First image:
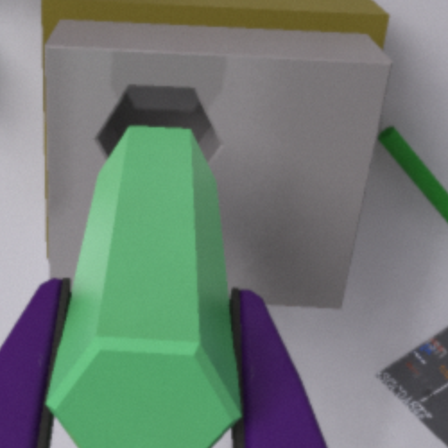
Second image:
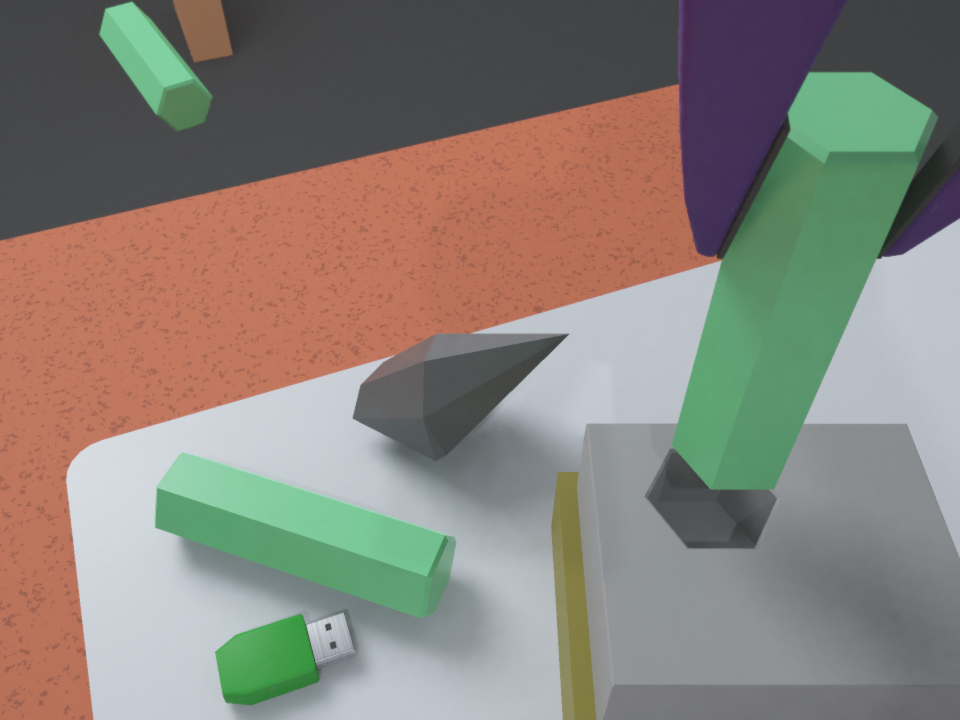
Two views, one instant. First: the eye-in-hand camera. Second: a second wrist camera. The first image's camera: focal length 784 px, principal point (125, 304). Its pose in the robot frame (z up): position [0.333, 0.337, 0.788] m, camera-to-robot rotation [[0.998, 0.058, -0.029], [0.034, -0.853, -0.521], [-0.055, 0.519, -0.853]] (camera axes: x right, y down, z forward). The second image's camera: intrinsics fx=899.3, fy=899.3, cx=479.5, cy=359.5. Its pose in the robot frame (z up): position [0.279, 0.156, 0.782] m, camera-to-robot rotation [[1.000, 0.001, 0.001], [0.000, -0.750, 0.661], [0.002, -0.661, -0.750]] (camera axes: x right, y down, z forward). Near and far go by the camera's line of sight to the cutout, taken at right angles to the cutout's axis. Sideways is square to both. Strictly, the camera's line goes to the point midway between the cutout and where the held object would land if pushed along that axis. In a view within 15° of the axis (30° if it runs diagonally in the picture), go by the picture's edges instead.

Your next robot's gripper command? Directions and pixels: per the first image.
It's lined up and straight, so slide it straight in.
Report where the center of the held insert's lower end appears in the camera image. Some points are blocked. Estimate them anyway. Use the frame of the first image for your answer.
(157, 174)
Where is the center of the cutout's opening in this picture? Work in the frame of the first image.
(159, 142)
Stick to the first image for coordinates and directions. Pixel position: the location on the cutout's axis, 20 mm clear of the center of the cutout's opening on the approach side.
(157, 172)
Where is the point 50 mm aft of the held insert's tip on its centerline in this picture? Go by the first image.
(150, 285)
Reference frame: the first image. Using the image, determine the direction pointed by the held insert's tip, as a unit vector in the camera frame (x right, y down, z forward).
[0.06, -0.52, 0.85]
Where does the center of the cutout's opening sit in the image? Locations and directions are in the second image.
(712, 496)
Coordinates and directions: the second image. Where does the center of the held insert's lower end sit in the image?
(731, 448)
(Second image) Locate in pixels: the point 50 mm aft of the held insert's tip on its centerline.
(790, 281)
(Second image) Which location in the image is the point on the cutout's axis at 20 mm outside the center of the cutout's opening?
(730, 446)
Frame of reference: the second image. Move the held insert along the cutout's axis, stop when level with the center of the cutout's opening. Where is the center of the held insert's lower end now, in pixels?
(713, 498)
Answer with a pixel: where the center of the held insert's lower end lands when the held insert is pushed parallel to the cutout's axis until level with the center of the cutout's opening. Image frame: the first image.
(158, 144)
